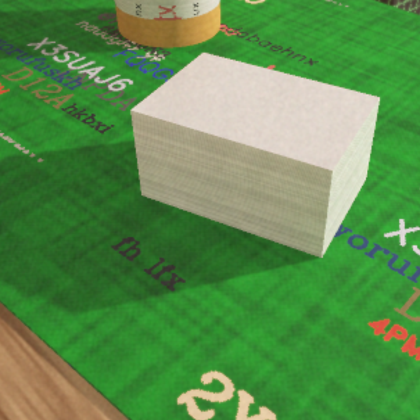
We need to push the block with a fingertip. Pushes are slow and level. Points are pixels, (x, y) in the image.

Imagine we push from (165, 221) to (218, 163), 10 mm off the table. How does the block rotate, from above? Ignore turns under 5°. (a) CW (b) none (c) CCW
a
